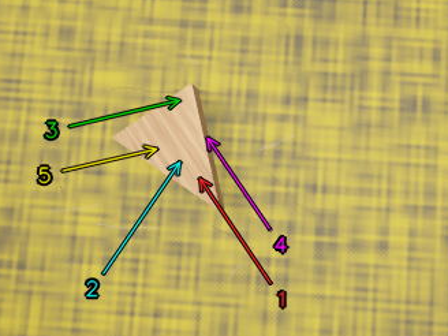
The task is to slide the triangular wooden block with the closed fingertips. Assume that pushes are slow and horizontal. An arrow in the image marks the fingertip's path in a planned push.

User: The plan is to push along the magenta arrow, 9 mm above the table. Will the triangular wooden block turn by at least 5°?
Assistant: No
